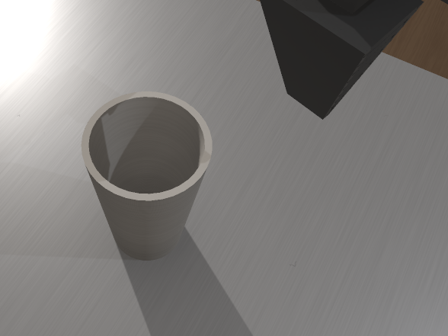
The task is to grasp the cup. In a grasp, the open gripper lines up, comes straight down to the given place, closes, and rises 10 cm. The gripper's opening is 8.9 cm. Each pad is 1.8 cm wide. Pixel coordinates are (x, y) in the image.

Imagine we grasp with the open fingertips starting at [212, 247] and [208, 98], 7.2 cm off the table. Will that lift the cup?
No.
